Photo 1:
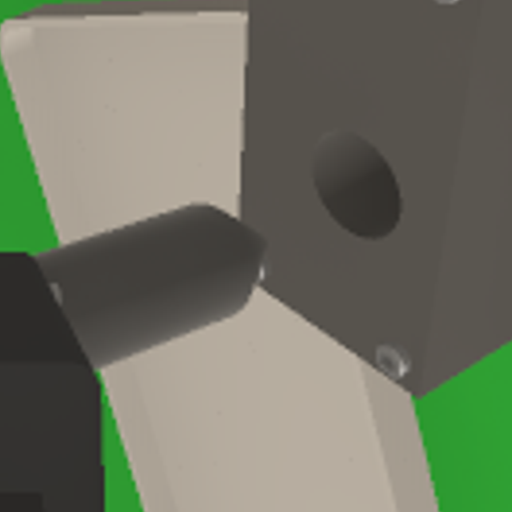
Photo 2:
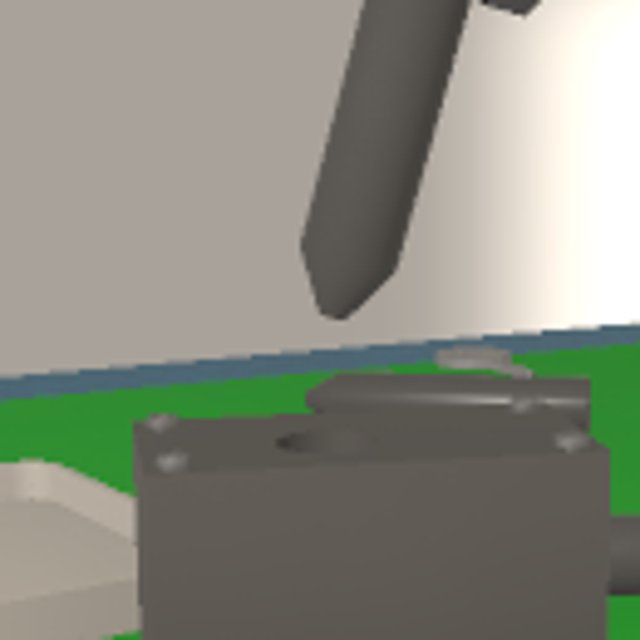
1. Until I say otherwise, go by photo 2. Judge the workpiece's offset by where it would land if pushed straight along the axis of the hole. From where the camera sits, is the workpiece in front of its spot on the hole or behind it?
in front
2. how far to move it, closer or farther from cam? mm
farther, 1.5 mm
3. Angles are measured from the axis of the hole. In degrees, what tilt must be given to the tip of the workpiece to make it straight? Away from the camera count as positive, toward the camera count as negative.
-3°
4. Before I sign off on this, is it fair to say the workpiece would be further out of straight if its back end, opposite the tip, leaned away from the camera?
No
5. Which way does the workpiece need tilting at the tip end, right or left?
Right
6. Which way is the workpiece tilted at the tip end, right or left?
Left
